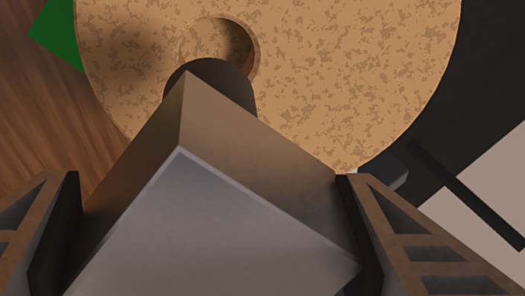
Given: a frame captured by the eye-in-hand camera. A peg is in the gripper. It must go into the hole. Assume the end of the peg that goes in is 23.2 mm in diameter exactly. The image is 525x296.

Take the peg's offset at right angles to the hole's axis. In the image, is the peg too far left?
Yes

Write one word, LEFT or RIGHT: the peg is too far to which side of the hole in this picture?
LEFT

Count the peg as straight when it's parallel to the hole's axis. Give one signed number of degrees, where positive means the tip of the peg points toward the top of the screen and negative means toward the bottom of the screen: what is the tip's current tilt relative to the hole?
5

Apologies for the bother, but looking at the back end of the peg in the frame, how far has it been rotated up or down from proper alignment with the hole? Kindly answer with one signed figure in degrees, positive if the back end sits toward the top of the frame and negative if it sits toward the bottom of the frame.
-5°

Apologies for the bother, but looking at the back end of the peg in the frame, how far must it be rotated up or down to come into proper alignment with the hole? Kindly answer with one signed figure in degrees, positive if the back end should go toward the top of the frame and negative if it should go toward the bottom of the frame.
+5°
